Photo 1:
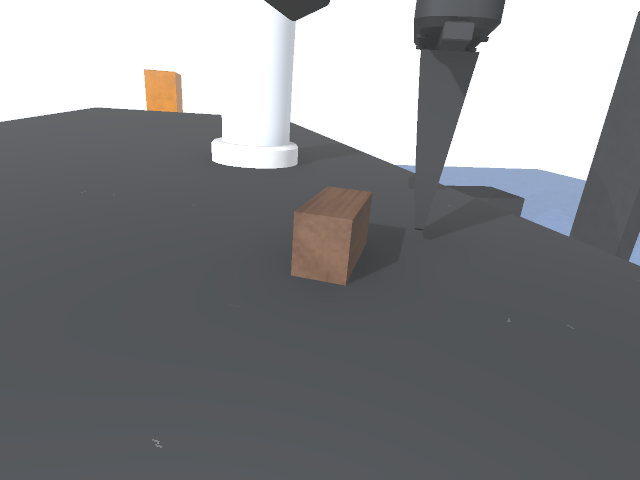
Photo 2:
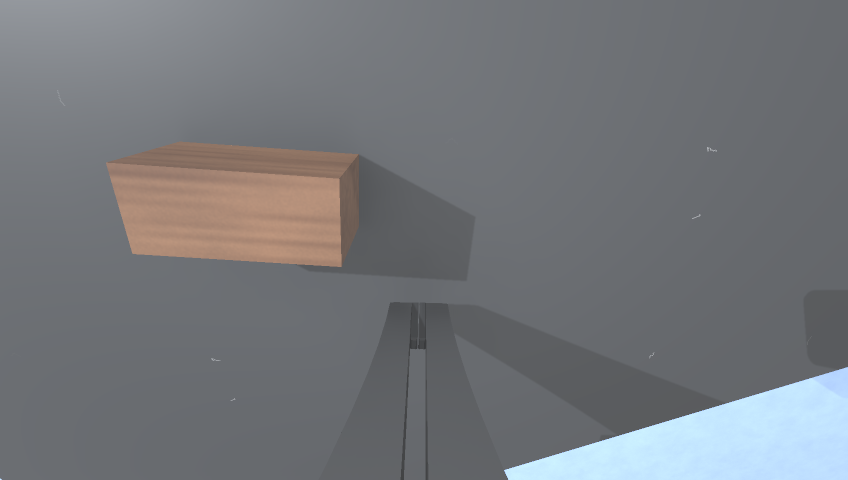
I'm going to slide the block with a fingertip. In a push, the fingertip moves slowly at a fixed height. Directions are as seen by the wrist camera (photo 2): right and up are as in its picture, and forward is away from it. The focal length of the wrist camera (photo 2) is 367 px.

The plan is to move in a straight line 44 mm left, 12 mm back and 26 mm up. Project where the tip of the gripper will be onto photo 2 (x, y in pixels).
[269, 226]

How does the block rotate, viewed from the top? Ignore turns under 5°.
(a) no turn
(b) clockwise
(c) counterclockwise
a

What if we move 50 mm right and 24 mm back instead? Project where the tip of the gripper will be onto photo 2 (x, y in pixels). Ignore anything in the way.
[610, 323]

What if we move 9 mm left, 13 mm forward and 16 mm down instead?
[395, 343]
